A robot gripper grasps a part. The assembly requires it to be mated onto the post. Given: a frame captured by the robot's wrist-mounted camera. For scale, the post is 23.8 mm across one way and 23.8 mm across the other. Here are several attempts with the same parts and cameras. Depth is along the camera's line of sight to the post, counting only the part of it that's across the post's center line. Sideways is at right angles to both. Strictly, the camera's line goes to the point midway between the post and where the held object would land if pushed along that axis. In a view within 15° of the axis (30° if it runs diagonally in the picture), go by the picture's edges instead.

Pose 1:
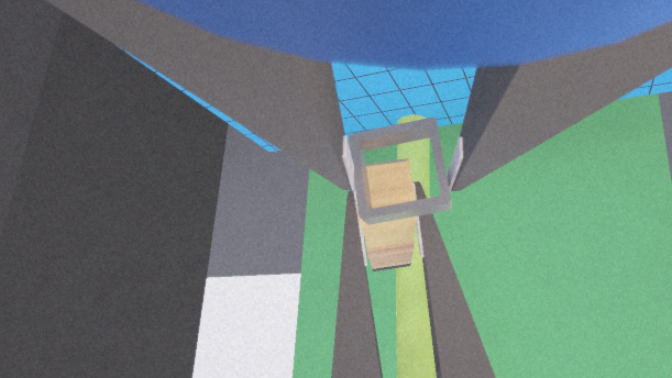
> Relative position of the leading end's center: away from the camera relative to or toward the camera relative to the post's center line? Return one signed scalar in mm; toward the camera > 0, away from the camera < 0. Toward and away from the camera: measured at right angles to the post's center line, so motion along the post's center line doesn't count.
-1

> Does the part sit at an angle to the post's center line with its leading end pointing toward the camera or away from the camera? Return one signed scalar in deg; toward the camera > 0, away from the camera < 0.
-2

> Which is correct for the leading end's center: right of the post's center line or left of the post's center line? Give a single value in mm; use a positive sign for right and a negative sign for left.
7
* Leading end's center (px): [402, 176]
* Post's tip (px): [384, 187]

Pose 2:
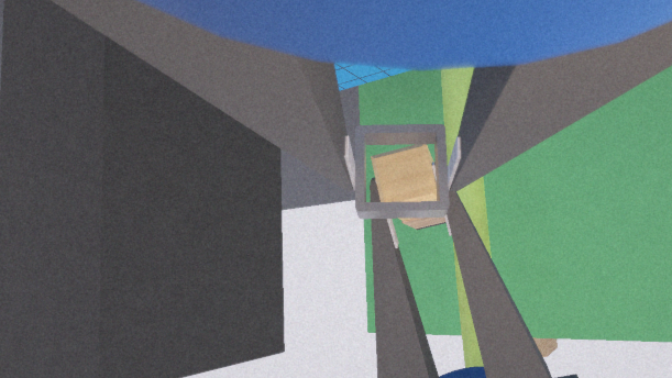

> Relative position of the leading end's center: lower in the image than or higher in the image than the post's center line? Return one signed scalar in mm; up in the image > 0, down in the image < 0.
-2

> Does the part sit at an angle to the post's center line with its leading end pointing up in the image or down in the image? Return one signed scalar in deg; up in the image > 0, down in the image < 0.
-11

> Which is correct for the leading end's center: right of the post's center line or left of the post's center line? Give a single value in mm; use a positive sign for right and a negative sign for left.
1
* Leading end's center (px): [401, 176]
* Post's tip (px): [403, 175]

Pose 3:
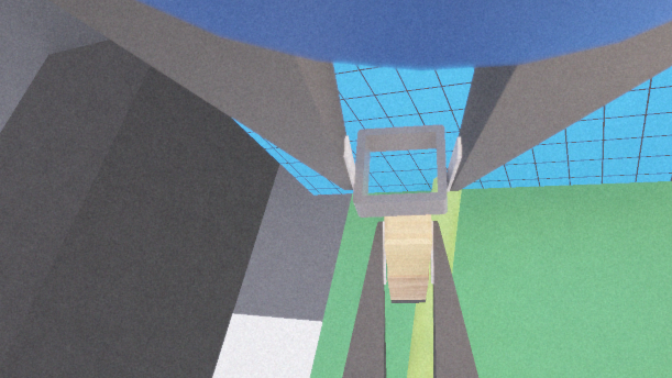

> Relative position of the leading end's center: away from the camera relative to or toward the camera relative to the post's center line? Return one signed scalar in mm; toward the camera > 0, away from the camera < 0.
5

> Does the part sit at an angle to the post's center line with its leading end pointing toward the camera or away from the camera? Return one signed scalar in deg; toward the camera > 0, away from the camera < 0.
6

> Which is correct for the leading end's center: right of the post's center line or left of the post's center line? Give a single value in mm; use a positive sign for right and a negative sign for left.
-2
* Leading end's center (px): [403, 178]
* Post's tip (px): [407, 220]

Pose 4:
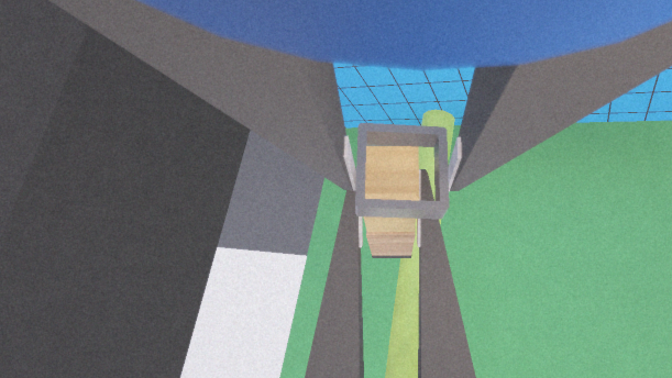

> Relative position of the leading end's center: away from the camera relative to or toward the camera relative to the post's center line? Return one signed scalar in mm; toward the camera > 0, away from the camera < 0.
4

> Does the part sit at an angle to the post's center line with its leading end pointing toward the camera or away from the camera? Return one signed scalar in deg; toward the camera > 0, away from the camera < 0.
4

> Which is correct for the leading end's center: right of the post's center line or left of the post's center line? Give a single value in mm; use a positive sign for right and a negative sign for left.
4
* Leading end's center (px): [400, 177]
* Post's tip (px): [388, 169]

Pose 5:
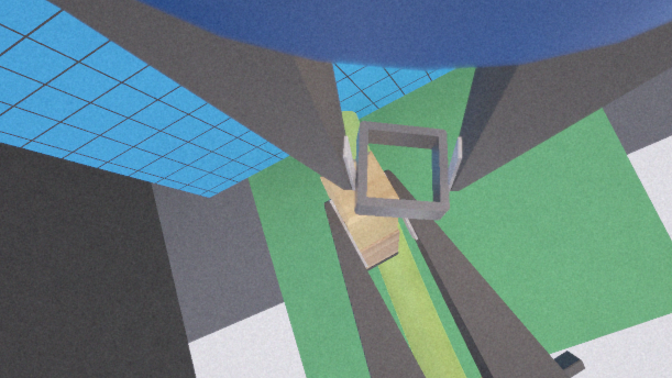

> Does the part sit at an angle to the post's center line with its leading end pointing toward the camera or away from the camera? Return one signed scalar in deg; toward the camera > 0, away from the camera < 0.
4

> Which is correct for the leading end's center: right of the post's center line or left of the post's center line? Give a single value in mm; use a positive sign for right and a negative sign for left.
16
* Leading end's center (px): [398, 177]
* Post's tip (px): [359, 186]

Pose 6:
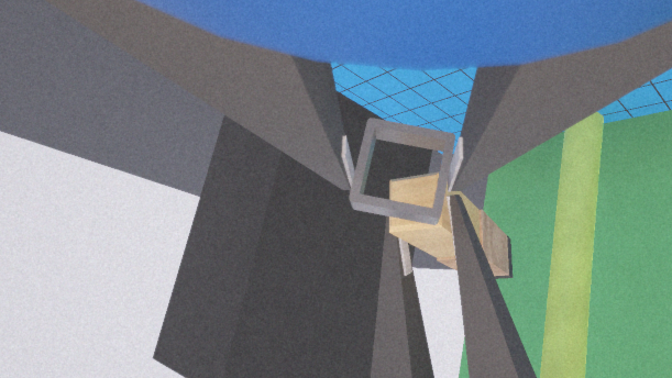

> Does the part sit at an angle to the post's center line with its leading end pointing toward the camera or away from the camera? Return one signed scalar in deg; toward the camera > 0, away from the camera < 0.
-21

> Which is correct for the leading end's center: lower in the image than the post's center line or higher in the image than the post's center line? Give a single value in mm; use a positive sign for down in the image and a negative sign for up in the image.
-5
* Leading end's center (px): [402, 176]
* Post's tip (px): [413, 200]

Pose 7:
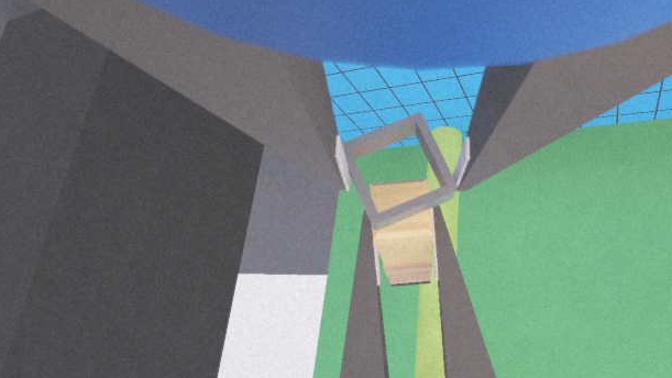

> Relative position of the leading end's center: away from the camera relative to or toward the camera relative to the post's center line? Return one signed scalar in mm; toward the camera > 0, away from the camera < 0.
-10

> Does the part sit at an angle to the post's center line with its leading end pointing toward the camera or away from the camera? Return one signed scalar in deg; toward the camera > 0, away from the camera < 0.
-1
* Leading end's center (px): [397, 176]
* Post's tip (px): [400, 207]
